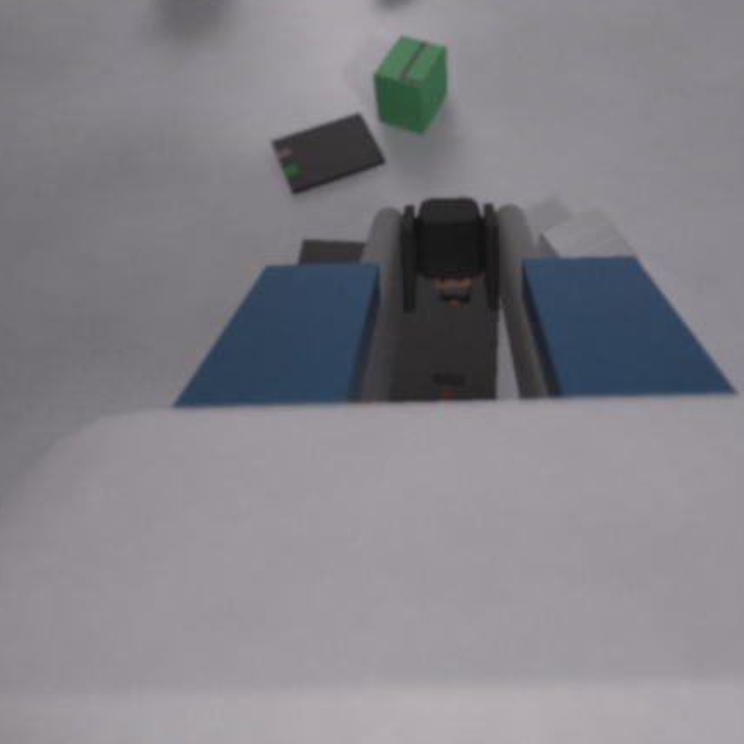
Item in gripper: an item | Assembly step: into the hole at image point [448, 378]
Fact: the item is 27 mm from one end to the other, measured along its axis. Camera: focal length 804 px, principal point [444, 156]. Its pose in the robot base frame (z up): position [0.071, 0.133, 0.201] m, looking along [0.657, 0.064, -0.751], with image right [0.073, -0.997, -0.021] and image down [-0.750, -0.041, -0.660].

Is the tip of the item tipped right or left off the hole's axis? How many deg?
0.0 degrees
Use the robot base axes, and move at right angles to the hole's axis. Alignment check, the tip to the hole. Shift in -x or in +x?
-x
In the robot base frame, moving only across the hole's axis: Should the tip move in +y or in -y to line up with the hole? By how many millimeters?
0 mm
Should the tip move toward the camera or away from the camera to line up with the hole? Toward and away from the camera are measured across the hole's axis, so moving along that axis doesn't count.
Toward
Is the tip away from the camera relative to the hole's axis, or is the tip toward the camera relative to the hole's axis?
Away
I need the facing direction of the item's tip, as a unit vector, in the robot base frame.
[0.00, 0.00, -1.00]
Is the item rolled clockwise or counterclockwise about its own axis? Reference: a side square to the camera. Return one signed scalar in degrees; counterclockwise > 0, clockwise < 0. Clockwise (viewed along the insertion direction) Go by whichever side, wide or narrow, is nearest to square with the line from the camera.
0.0
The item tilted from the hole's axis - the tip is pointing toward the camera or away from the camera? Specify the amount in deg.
0.0 degrees
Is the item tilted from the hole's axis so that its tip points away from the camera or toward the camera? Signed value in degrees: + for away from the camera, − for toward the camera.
0.0
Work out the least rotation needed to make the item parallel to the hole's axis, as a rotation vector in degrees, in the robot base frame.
[0, 0, 0]
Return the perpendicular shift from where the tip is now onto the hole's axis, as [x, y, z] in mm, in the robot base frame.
[-9.1, 0.4, 0.0]
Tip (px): [450, 283]
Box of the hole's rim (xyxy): [430, 372, 466, 384]
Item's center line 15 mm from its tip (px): [449, 245]
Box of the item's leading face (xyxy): [432, 278, 469, 288]
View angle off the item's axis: 32.3 degrees
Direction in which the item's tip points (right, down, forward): [0.02, 0.66, 0.75]
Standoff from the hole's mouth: 28 mm
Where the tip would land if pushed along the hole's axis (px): [452, 344]
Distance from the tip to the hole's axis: 9 mm
